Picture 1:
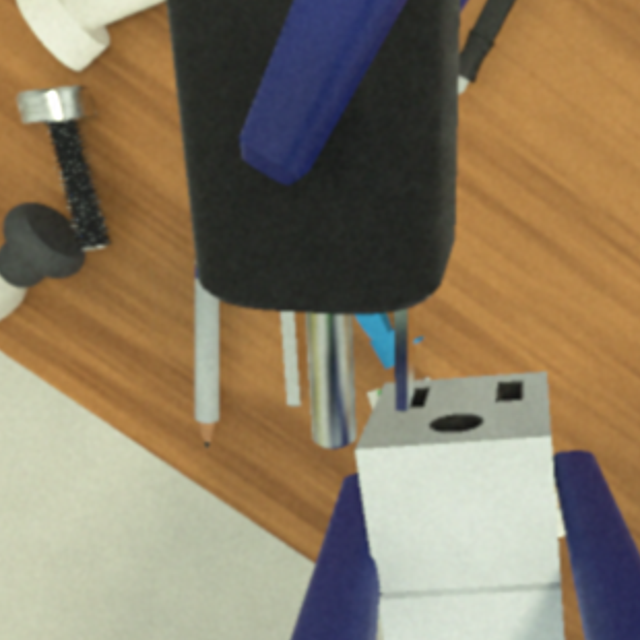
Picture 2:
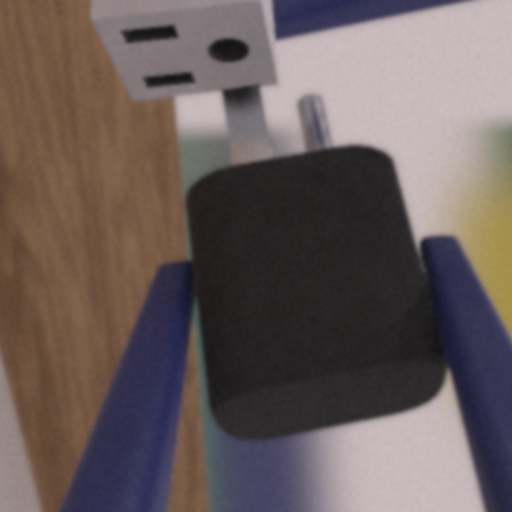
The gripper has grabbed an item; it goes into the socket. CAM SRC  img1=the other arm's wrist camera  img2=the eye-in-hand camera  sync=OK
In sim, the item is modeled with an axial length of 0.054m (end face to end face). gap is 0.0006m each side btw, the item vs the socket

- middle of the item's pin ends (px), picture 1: (344, 418)
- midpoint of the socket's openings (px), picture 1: (459, 407)
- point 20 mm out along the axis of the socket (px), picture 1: (443, 249)
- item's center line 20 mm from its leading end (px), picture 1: (337, 246)
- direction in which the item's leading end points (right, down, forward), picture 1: [-0.04, 0.87, 0.48]
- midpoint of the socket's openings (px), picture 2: (192, 54)
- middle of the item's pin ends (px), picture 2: (275, 106)
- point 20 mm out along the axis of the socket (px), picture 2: (196, 165)
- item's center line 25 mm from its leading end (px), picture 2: (299, 230)
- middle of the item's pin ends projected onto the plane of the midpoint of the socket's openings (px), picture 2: (274, 88)
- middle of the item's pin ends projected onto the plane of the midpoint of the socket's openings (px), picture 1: (349, 447)
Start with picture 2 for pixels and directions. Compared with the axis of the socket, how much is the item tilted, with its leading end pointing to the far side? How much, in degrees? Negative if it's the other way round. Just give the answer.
8.0
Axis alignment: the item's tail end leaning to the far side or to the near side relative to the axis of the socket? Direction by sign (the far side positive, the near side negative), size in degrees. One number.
-8.0
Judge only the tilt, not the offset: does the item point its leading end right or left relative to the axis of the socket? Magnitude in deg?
4.6° left
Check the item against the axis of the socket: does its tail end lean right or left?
right
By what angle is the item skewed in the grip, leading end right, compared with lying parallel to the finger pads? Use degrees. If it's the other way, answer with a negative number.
-5.4
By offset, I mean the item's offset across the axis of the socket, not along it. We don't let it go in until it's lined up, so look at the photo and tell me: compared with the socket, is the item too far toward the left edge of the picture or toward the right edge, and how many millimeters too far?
Toward the right edge, 13.2 mm
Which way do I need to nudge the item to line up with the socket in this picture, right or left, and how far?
Left, 13.2 mm
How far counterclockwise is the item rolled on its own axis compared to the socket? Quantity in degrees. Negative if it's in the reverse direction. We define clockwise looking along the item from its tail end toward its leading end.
-1.0
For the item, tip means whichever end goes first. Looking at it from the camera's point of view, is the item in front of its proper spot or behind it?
behind
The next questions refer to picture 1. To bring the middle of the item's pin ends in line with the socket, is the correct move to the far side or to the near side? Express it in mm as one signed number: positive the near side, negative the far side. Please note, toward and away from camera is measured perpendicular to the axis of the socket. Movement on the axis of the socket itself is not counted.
-9.7
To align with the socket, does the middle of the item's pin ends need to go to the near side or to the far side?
far side
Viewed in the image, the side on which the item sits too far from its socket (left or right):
Left
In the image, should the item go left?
No
